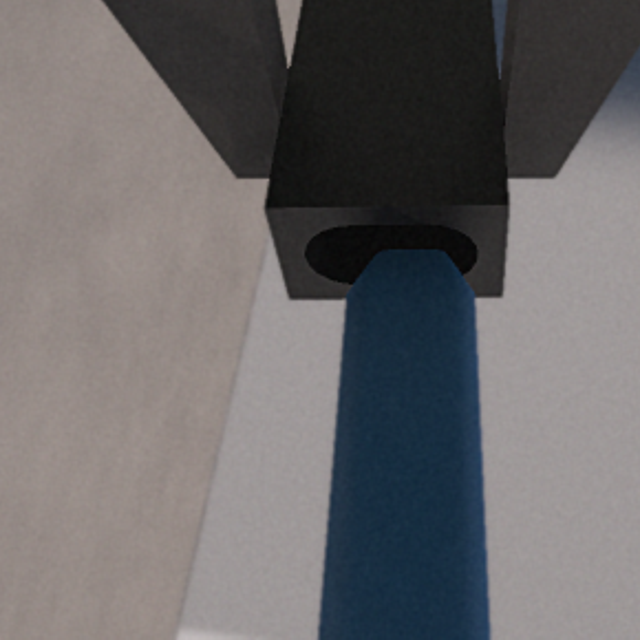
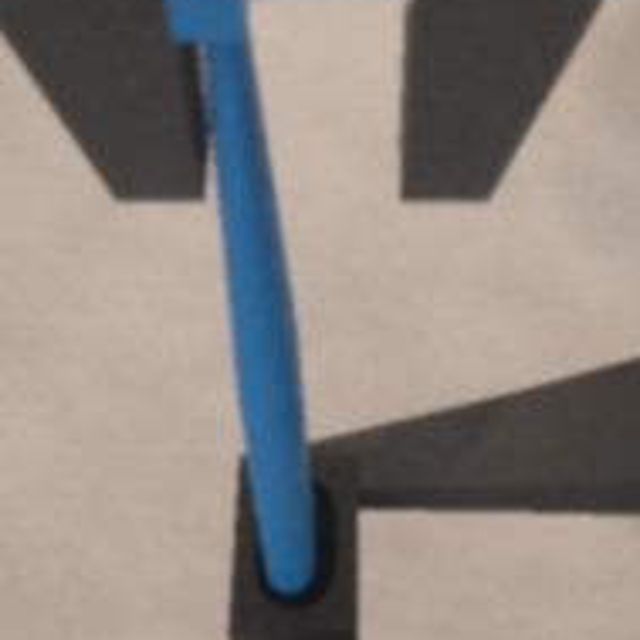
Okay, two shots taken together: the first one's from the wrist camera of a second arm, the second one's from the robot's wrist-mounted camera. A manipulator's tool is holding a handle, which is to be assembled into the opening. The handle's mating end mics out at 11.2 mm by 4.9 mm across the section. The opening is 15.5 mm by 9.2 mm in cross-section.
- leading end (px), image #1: (411, 259)
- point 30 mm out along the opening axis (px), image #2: (283, 419)
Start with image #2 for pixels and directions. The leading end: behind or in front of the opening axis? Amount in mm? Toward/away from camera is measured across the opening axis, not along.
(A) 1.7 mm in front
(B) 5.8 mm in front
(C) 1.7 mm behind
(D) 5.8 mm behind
A
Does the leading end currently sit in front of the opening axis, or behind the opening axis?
in front
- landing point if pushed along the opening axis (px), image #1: (411, 257)
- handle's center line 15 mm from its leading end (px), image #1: (408, 424)
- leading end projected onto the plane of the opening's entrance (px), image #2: (292, 554)
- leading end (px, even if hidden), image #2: (292, 554)
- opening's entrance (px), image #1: (391, 256)
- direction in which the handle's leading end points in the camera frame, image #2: [0.01, 0.64, 0.77]
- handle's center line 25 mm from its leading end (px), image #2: (280, 459)
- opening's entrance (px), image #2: (295, 539)
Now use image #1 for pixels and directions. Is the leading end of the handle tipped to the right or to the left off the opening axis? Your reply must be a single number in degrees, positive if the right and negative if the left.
0.0
